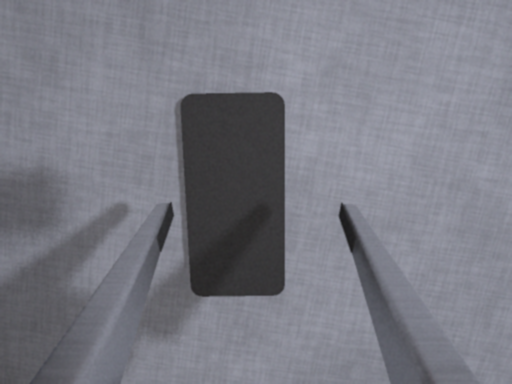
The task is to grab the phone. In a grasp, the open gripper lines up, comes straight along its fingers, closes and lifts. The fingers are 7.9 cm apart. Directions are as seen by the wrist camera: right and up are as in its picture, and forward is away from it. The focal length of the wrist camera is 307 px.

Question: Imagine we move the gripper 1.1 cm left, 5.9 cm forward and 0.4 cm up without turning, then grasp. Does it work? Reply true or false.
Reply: true

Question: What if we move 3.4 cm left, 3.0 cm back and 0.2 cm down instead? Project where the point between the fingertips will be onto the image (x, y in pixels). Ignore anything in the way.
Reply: (165, 218)

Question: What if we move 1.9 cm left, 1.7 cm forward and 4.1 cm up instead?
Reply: (219, 129)

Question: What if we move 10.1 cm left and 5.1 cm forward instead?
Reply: (98, 204)

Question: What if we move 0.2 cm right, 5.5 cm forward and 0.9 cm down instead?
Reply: (259, 218)

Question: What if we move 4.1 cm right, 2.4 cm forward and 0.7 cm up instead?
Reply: (330, 193)

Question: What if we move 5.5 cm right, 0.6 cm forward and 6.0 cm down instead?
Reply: (367, 329)

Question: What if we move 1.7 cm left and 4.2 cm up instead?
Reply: (219, 119)
